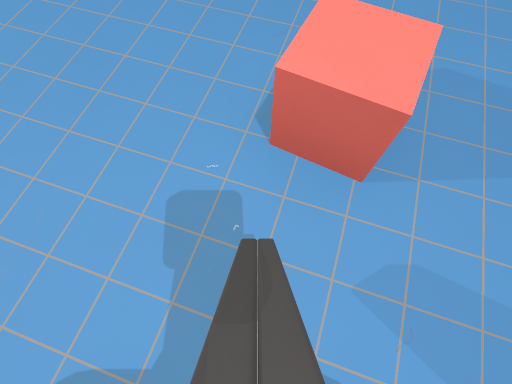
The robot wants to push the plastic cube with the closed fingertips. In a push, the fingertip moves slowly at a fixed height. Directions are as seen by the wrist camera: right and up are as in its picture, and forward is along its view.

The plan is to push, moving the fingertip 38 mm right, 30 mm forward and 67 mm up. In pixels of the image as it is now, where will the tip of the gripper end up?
[341, 93]

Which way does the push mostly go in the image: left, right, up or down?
up

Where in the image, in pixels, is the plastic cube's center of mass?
[344, 93]

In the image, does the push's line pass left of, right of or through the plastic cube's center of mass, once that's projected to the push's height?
Through it

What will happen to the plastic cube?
It slides along with almost no turn.
